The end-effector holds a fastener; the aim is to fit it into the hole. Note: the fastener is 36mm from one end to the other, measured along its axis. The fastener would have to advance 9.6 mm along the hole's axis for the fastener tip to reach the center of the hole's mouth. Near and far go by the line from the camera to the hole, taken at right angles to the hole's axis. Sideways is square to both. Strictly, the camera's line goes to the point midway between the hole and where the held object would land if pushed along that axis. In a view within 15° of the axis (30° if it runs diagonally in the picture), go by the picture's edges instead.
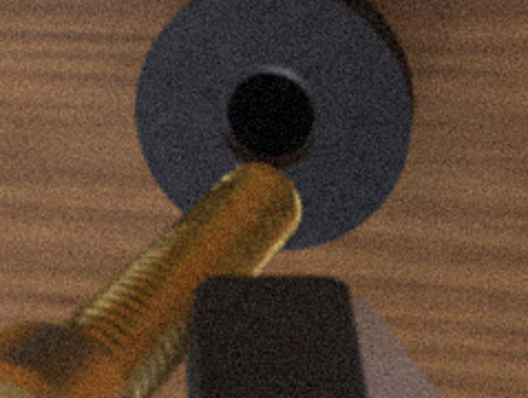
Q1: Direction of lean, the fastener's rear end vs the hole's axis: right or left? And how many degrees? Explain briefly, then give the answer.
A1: Tip at (261, 202)
20 mm back along its center line: (144, 321)
If it were straight, that would be at (212, 320)
The difference has a component of 61.8 px left
At about 18.54 px/mm, that's 61.8 / 18.54 = 3.3 mm
Its rear end leans asin(3.3 / 20) = 9° that way, so its tip points right
=> left, 9°
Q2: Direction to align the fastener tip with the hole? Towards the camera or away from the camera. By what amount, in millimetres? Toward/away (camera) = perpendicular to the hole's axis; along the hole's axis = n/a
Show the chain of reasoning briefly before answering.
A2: Tip at (261, 202), hole at (269, 117)
Gap along the axis ≈ 9.6 mm
Pushed straight in, it lands at (278, 162)
Its miss has a component of 36.4 px away from the camera
Scale that way ≈ 12.46 px/mm
Offset = 36.4 / 12.46 = 2.9 mm
=> towards, 2.9 mm
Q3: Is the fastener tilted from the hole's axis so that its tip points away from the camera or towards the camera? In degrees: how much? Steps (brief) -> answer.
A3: Tip at (261, 202)
20 mm back along its center line: (144, 321)
If it were straight, that would be at (212, 320)
The difference has a component of 35.3 px away from the camera
At about 16.76 px/mm, that's 35.3 / 16.76 = 2.1 mm
Its rear end leans asin(2.1 / 20) = 6° that way, so its tip points towards the camera
=> towards, 6°
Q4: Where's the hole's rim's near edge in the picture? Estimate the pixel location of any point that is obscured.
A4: (286, 79)
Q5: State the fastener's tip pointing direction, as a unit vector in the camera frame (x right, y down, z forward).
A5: [0.45, -0.14, 0.88]
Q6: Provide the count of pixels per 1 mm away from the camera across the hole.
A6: 12.5
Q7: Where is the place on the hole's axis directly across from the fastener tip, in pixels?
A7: (251, 153)
